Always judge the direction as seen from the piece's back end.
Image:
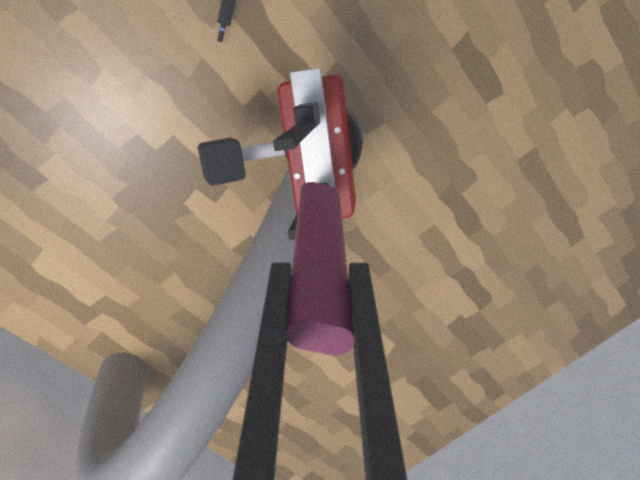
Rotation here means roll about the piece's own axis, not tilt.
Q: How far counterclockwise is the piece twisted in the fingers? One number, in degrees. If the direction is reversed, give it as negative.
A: -15

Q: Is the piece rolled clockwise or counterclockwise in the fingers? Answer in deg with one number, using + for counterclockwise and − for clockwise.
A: -15
